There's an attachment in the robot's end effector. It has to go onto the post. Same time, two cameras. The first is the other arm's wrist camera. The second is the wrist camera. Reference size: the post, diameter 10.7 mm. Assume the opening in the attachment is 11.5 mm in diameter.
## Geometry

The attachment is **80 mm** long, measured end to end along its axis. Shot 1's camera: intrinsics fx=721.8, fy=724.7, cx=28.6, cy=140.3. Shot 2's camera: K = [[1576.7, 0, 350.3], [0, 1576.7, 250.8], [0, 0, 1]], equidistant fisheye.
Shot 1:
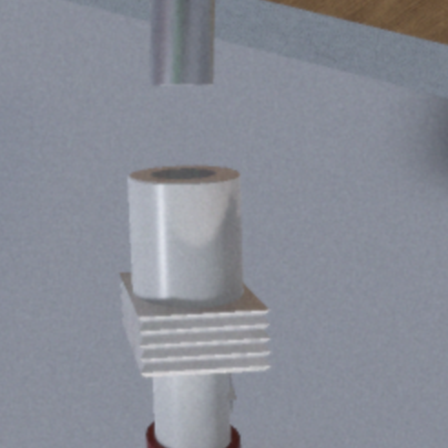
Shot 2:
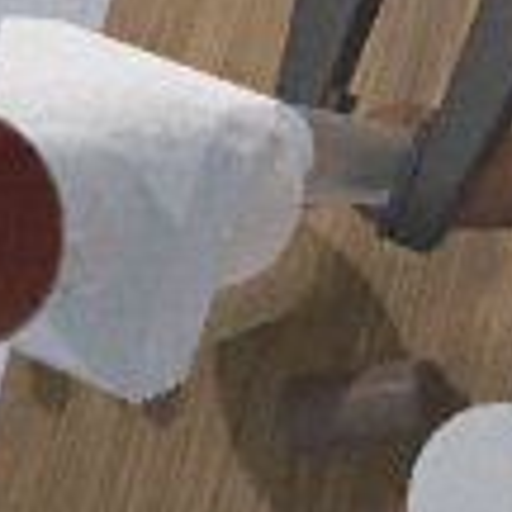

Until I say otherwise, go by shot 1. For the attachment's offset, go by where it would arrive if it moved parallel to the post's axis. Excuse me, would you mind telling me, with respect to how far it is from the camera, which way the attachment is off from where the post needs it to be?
Too far from the camera
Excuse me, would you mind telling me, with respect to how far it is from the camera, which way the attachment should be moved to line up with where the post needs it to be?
Nearer the camera
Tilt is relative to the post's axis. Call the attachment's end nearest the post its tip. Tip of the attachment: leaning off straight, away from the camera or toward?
Toward
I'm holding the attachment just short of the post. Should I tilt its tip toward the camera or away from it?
Away from the camera.
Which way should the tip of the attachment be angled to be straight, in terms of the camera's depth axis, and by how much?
Away from the camera, 4°
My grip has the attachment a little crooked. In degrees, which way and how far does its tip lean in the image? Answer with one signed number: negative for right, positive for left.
3°
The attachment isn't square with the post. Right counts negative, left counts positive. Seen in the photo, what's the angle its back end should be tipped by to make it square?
3°
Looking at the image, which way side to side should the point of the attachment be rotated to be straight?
Right
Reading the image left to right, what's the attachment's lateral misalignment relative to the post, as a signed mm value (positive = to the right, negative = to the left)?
+0.7 mm
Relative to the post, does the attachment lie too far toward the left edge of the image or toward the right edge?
It lies too far toward the right edge.
